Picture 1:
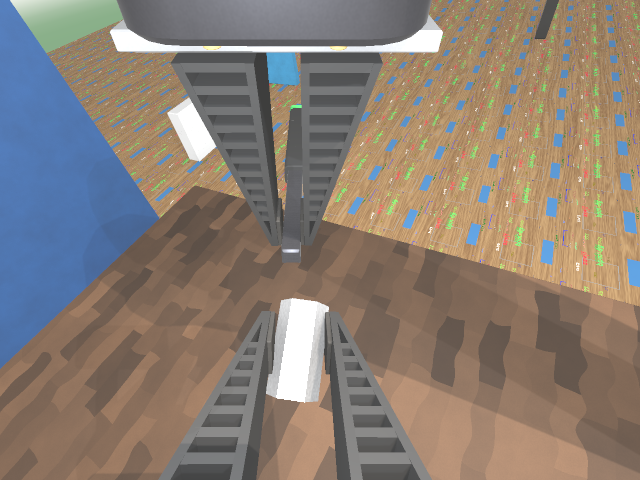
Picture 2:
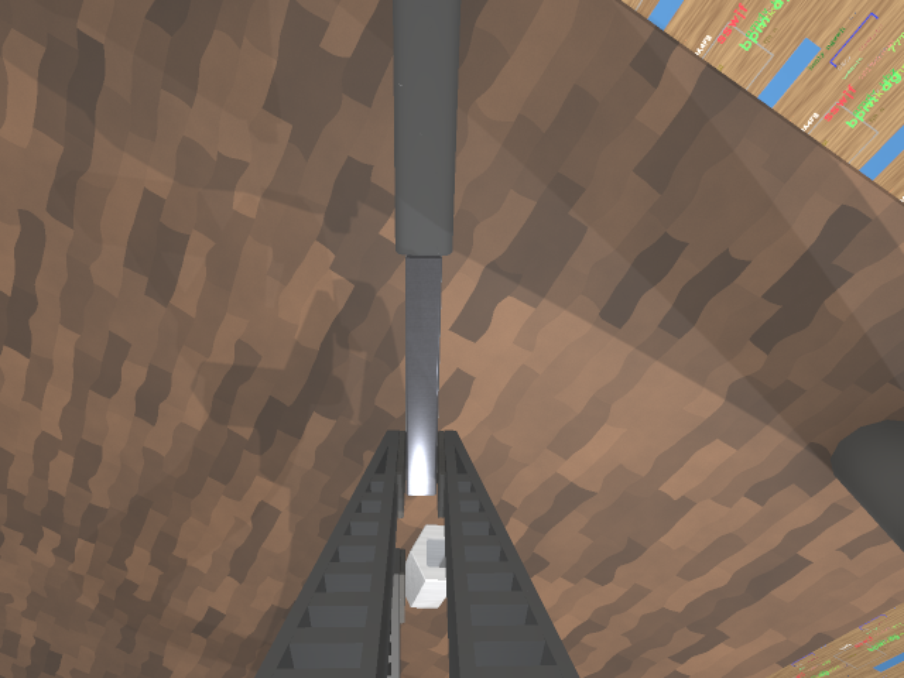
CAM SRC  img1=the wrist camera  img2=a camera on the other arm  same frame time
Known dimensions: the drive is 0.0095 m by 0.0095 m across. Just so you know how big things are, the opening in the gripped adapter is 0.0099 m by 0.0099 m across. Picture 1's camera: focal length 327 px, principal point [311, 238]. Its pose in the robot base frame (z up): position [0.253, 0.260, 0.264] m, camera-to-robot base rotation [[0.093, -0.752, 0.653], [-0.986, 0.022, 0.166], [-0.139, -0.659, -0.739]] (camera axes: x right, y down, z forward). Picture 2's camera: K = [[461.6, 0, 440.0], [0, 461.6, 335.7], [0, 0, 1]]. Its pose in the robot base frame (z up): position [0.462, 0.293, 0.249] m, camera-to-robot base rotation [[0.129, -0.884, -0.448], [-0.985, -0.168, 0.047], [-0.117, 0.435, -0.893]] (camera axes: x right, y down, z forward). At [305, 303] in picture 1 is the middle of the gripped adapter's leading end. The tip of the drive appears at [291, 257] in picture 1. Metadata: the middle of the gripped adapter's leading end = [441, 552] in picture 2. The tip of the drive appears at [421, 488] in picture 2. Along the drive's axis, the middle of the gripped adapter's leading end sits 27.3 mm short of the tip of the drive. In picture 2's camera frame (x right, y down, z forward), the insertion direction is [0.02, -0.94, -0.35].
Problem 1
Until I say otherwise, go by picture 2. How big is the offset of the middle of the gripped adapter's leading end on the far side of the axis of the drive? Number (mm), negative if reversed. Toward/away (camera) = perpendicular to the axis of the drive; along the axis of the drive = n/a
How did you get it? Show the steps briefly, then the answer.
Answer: Picture 2: leading end at [441, 552], drive at [421, 488]
Picture 1: leading end at [305, 303], drive at [291, 257]
Let g be the gap along the axis, d the offset away from picture 2's camera, and s the offset to the right in picture 2
s ≈ 7.1 mm
In picture 2 it looks 20.9 mm out along the axis: 0.78 g - 0.63 d + 0.02 s = 20.9
In picture 1 it looks 19.6 mm out along the axis: 0.72 g + 0.69 d - 0.07 s = 19.6
Solving: g = 27.2 mm, d = 0.7 mm
=> +0.7
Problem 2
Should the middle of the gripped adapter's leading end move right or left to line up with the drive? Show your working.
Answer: Leading end at [441, 552], drive at [421, 488]
Gap along the axis ≈ 27.3 mm
Pushed straight on, it lands at [443, 487]
Its miss has a component of 21.9 px right
Scale that way ≈ 3.1 px/mm
Offset = 21.9 / 3.1 = 7.1 mm
=> Left
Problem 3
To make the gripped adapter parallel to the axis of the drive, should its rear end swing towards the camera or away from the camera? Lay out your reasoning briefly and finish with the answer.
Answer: Leading end at [441, 552]
30 mm back along its center line: [427, 576]
If it were straight, that would be at [439, 615]
The difference has a component of 31.2 px away from the camera
At about 2.31 px/mm, that's 31.2 / 2.31 = 13.5 mm
Its rear end leans asin(13.5 / 30) = 27° that way, so its leading end points towards the camera
=> Towards
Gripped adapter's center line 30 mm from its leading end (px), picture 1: [294, 376]
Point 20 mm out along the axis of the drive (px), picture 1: [289, 289]
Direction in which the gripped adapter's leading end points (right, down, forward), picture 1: [0.13, -0.93, 0.34]
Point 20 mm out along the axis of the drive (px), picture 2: [420, 536]
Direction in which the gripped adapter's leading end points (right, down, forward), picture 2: [0.18, -0.66, -0.73]
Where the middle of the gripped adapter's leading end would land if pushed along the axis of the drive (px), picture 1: [305, 258]
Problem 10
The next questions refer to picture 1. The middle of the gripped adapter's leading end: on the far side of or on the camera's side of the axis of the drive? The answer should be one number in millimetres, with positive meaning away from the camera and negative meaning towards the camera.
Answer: +0.2
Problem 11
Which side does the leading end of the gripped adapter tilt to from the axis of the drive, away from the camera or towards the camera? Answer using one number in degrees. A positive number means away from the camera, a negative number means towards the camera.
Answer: -28
